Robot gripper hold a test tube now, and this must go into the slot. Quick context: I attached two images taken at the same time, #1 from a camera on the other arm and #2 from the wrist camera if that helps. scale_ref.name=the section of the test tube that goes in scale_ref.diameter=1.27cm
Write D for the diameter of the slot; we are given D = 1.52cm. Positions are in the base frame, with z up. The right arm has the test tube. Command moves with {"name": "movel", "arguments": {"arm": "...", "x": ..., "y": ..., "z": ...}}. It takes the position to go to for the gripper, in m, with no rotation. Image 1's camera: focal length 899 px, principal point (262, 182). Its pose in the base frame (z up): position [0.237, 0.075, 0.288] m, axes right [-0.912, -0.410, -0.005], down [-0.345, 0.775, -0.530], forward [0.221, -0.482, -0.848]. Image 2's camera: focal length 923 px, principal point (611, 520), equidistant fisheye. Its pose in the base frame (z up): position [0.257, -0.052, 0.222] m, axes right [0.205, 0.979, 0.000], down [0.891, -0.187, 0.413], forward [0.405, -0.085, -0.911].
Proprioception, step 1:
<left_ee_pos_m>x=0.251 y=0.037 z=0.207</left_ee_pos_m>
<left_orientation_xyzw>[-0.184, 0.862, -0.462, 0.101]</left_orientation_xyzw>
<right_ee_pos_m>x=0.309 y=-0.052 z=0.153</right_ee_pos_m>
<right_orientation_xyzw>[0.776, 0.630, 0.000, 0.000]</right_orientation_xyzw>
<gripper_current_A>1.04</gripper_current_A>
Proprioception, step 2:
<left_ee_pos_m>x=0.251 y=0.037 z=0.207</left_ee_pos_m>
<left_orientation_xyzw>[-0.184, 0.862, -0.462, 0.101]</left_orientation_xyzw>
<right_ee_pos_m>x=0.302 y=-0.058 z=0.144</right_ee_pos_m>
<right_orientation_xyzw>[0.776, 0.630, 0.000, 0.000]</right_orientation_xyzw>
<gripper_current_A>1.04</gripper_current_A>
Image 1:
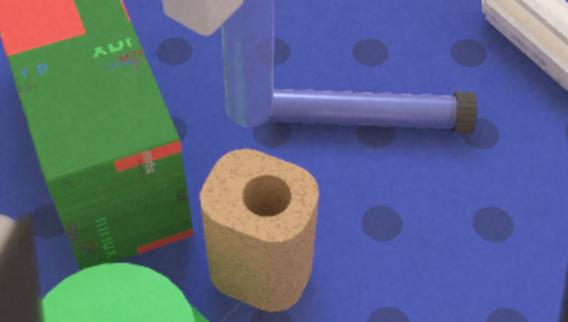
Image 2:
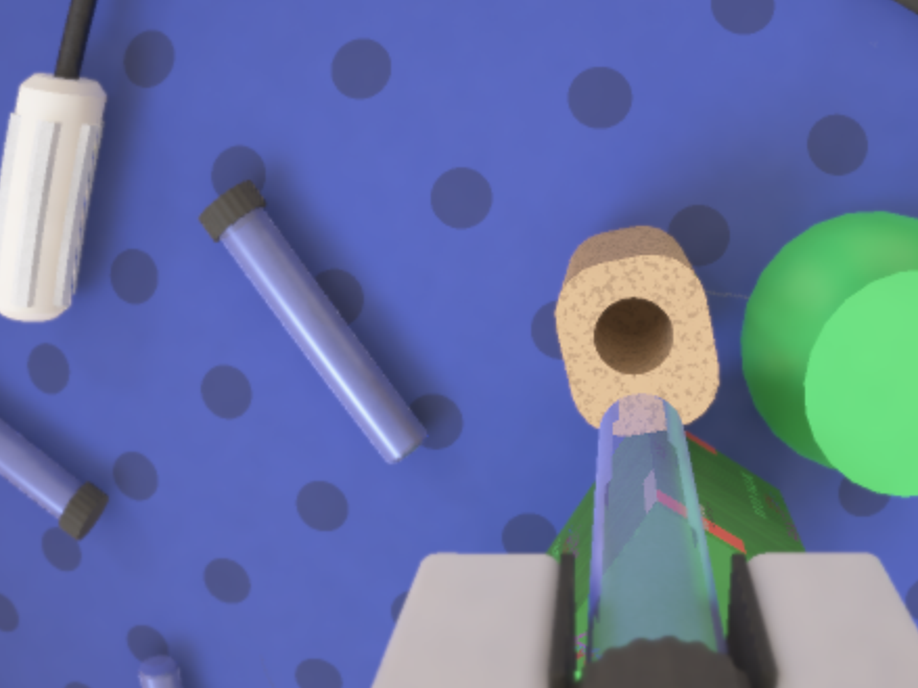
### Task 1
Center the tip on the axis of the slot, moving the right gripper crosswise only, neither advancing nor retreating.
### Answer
{"name": "movel", "arguments": {"arm": "right", "x": 0.296, "y": -0.057, "z": 0.144}}
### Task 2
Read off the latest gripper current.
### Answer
1.04 A
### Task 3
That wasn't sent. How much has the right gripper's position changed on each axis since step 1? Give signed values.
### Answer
x=-0.007 y=-0.006 z=-0.009
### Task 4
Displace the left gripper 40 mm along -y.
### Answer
{"name": "movel", "arguments": {"arm": "left", "x": 0.251, "y": -0.003, "z": 0.207}}
